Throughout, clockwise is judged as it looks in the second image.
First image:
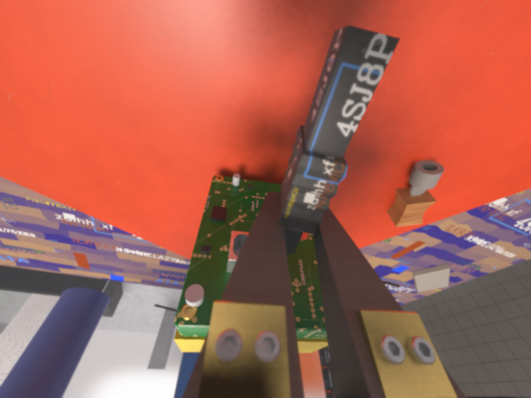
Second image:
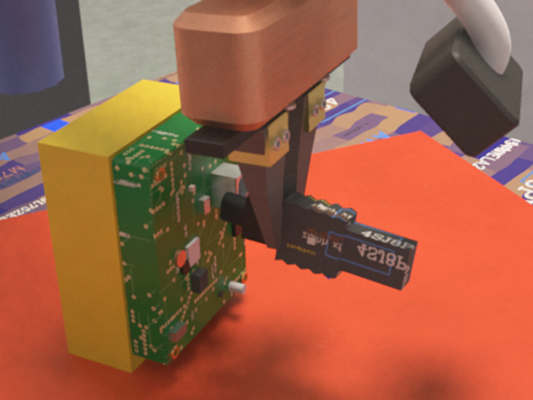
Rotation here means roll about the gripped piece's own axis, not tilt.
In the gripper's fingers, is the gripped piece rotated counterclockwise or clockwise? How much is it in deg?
Clockwise, 8°

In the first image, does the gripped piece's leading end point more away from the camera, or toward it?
Away
